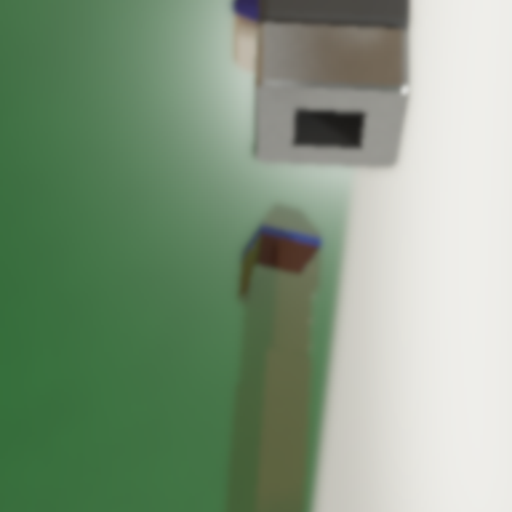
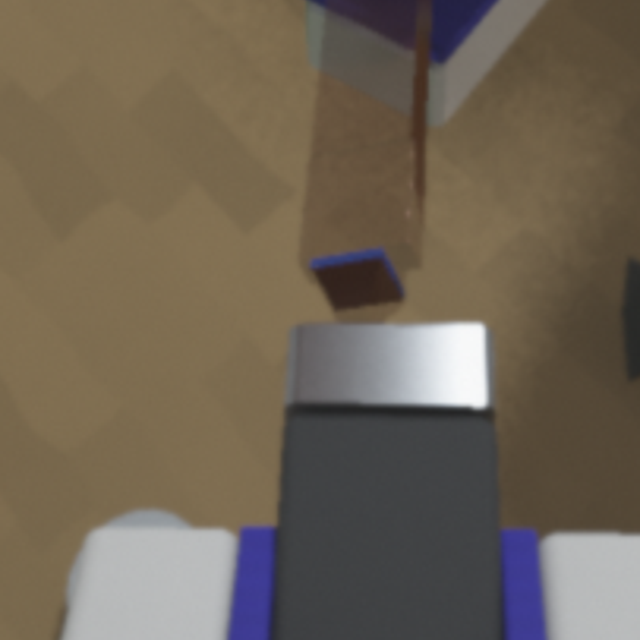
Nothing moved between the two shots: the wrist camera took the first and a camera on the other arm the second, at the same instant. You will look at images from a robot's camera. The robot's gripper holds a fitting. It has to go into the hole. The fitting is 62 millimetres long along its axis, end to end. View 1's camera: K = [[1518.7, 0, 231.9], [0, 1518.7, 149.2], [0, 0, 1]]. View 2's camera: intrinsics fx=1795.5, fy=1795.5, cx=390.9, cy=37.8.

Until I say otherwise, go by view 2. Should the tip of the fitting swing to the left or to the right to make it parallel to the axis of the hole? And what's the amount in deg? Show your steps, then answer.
Tip at x=355, y=322
30 mm back along its center line: x=376, y=37
If it were straight, that would be at x=364, y=33
The difference has a component of 12.9 px to the right
At about 11.68 px/mm, that's 12.9 / 11.68 = 1.1 mm
Its back end leans asin(1.1 / 30) = 2° that way, so its tip points to the left
=> right, 2°

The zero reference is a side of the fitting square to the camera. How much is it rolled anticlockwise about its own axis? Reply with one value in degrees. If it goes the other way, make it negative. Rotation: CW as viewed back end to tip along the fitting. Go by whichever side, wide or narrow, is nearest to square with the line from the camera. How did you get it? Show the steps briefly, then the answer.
Across its tip, its midline runs from x=339, y=325 to x=370, y=320
Square to the camera, that would run from x=338, y=321 to x=371, y=324
So it's rolled about 21° clockwise
=> -21

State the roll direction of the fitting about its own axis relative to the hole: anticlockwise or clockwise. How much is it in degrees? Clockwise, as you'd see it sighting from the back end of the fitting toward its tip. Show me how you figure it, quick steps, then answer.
Across its tip, its midline runs from x=339, y=325 to x=370, y=320
Matched to the hole, that would run from x=338, y=322 to x=371, y=323
So it's rolled about 18° clockwise
=> clockwise, 18°

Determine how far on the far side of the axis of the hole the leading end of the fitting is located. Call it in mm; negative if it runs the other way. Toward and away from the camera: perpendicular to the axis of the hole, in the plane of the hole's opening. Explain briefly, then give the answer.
View 2: tip at x=355, y=322, hole at x=390, y=378
View 1: tip at x=283, y=211, hole at x=328, y=129
Let g be the gap along the axis, d the offset away from view 2's camera, and s the offset to the right in view 2
s ≈ -2.6 mm
In view 2 it looks 4.0 mm out along the axis: 0.83 g - 0.56 d - 0.01 s = 4.0
In view 1 it looks -3.8 mm across the axis (right is positive): -1.0 d + 0.02 s = -3.8
Solving: g = 7.3 mm, d = 3.7 mm
=> 3.7

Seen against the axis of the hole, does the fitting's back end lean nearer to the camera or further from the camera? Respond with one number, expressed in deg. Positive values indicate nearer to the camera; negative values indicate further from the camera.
-1
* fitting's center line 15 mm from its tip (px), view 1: x=273, y=364
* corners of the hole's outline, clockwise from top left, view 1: x=295, y=108, x=365, y=112, x=360, y=149, x=293, y=145
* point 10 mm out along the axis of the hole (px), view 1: x=325, y=226
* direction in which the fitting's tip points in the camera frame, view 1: [0.08, -0.83, 0.56]
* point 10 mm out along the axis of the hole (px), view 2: x=392, y=263
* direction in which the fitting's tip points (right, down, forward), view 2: [-0.05, 0.70, -0.71]
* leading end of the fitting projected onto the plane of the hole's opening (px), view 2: x=352, y=407
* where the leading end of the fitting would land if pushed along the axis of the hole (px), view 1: x=287, y=142

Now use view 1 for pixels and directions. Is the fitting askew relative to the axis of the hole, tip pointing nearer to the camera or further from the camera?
further

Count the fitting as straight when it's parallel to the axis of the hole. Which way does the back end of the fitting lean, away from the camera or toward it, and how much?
Toward the camera, 2 degrees.
